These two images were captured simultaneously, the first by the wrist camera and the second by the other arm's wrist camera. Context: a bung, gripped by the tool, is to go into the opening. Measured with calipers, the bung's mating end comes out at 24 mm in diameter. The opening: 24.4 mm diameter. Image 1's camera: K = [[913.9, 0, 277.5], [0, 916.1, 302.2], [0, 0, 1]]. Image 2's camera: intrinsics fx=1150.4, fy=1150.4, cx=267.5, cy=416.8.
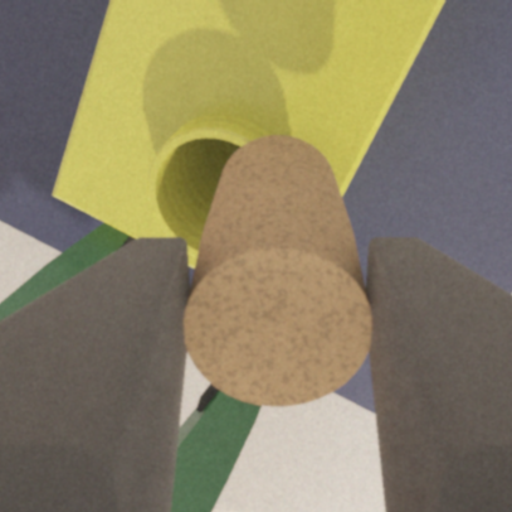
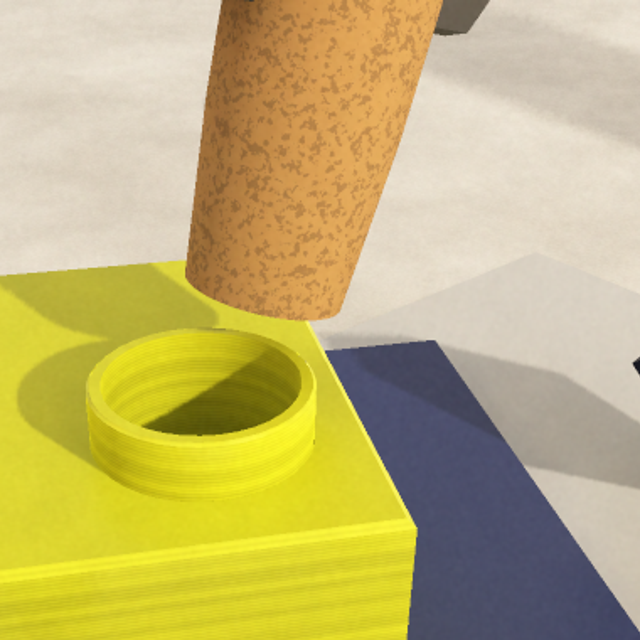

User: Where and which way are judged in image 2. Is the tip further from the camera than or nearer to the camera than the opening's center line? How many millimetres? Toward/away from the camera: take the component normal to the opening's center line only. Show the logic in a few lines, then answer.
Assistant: Image 2: tip at (263, 289), opening at (201, 380)
Image 1: tip at (278, 190), opening at (216, 199)
Let g be the gap along the axis, d the offset away from image 2's camera, and s the offset to the right in image 2
s ≈ 7.9 mm
In image 2 it looks 11.4 mm out along the axis: 0.86 g + 0.51 d - 0.02 s = 11.4
In image 1 it looks -7.9 mm out along the axis: 0.52 g - 0.86 d - 0.02 s = -7.9
Solving: g = 6.0 mm, d = 12.6 mm
=> 12.6 mm further
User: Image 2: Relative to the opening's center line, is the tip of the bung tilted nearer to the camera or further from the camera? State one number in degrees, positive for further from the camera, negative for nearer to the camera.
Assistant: -8
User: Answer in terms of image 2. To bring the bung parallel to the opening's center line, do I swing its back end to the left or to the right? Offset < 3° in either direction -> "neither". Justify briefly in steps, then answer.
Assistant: Tip at (263, 289)
30 mm back along its center line: (319, 51)
If it were straight, that would be at (264, 51)
The difference has a component of 56.3 px to the right
At about 8.62 px/mm, that's 56.3 / 8.62 = 6.5 mm
Its back end leans asin(6.5 / 30) = 13° that way, so its tip points to the left
=> left
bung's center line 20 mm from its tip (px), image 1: (278, 244)
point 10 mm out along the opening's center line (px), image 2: (199, 306)
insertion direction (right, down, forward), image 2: [-0.01, 0.84, 0.54]
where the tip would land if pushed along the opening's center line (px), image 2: (263, 330)
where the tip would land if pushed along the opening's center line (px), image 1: (286, 176)
